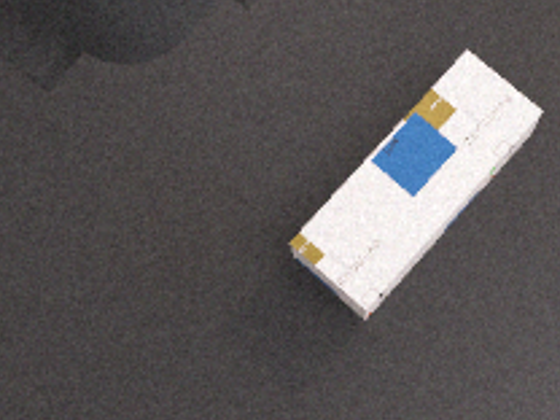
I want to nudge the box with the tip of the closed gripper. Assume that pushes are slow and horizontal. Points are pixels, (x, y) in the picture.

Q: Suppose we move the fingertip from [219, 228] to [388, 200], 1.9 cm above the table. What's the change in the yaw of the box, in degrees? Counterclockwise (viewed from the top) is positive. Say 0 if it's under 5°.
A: 18
